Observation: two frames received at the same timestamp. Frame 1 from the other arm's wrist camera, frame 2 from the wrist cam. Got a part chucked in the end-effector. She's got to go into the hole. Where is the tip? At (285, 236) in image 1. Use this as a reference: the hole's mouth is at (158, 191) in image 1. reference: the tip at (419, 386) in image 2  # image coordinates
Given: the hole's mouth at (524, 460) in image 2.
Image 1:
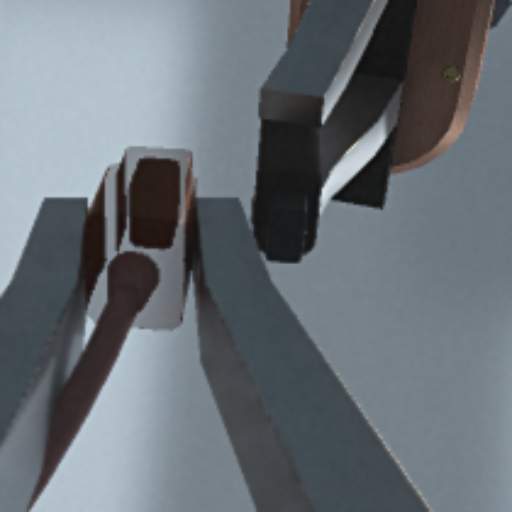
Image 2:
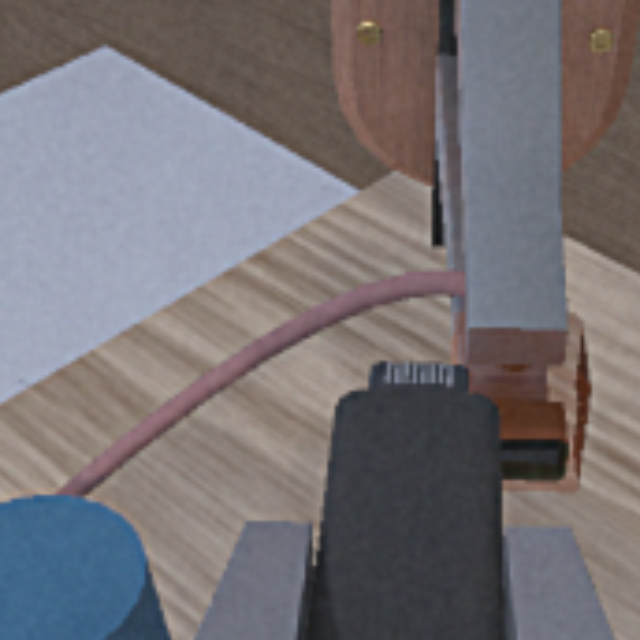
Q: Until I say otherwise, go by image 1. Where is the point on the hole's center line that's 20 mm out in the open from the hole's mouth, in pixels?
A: (174, 138)
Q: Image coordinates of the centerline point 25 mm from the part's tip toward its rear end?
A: (286, 174)
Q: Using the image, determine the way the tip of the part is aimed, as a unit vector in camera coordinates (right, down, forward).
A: [-0.14, 0.48, -0.87]
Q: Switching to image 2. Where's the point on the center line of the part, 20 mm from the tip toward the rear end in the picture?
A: (413, 507)
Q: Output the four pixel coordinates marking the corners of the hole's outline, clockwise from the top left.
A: (481, 437), (570, 440), (565, 481), (478, 479)
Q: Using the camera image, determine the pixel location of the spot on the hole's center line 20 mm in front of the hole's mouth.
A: (532, 569)
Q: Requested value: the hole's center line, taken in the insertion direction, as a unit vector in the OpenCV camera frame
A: [0.00, -0.69, 0.72]
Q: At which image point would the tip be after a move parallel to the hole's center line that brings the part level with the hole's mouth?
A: (420, 319)
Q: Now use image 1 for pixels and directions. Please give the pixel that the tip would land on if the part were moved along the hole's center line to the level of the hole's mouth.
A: (284, 276)
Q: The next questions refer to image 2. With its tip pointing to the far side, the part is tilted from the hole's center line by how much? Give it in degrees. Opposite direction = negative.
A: 0
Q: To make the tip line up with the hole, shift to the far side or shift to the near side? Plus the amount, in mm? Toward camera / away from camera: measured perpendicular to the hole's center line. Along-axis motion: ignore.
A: far side, 21 mm
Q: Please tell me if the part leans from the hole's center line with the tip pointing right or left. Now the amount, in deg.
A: right, 1 deg
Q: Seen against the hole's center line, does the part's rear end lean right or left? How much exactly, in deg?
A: left, 1 deg
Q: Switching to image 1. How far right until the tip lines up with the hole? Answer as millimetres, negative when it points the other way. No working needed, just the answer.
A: -21
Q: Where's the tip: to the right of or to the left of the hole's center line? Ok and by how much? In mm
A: right, 21 mm
